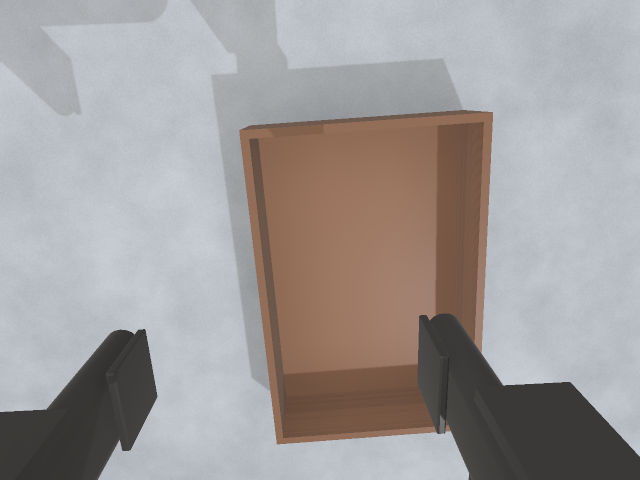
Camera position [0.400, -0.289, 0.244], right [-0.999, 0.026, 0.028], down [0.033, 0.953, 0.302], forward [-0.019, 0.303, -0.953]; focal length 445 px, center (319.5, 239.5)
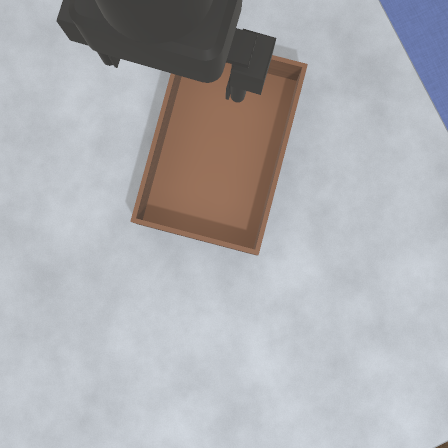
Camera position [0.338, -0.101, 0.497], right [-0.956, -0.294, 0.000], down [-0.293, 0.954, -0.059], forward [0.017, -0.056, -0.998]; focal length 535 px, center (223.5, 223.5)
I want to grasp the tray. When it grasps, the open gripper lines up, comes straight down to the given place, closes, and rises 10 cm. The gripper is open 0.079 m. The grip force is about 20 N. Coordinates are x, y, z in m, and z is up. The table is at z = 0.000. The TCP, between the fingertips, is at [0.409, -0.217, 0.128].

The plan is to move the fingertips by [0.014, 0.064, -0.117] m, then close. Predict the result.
It's held firmly, and lifts cleanly.

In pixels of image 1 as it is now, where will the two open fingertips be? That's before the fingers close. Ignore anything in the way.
[210, 347] and [343, 340]
